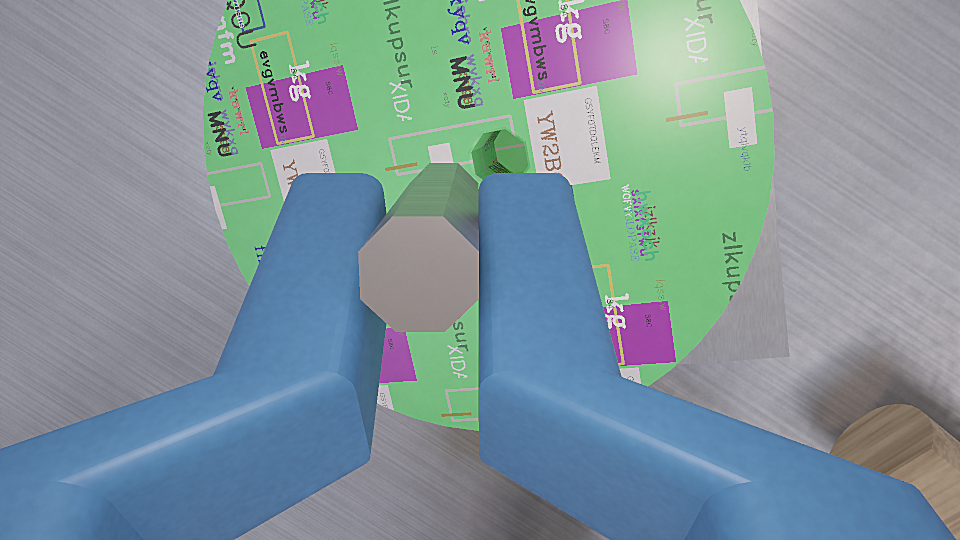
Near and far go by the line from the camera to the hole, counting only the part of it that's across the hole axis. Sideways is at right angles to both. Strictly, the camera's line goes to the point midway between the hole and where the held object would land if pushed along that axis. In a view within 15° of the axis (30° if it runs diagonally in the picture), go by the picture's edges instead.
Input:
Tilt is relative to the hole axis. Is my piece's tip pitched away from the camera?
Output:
Yes.
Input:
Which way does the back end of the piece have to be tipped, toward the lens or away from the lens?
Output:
Away from the lens
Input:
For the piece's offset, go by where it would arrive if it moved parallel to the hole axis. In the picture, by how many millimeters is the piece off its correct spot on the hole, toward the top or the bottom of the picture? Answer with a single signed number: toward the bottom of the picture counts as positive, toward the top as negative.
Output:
+0.8 mm
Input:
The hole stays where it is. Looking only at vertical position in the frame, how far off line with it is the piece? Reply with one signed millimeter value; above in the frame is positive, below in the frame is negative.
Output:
-0.8 mm
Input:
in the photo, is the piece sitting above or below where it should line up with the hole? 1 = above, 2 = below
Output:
2
